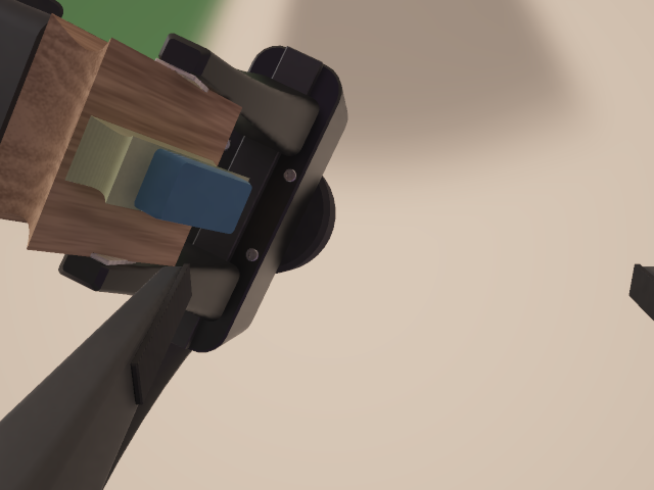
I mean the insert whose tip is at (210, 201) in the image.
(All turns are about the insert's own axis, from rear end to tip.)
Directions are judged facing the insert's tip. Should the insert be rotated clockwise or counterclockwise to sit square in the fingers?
clockwise
